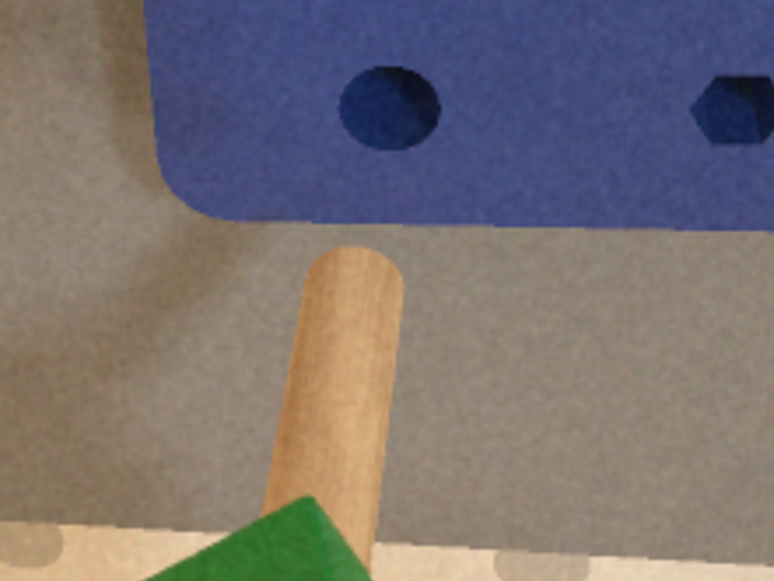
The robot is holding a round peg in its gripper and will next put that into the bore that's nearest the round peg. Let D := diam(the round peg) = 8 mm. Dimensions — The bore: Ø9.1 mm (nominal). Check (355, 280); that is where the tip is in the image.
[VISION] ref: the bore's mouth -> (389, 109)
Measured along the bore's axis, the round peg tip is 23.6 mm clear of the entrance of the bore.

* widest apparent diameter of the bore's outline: 102 px
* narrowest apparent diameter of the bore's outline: 85 px
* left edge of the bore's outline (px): (338, 104)
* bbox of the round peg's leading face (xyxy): [319, 249, 392, 309]
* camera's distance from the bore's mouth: 19.5 cm
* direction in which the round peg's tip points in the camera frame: [0.25, -0.54, 0.80]
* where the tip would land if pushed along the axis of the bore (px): (373, 129)

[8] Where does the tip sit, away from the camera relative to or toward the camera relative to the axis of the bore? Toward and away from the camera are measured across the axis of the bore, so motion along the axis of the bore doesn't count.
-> away

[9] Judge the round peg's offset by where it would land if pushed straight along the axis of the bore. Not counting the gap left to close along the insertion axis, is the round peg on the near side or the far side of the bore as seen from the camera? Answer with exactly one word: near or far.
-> far
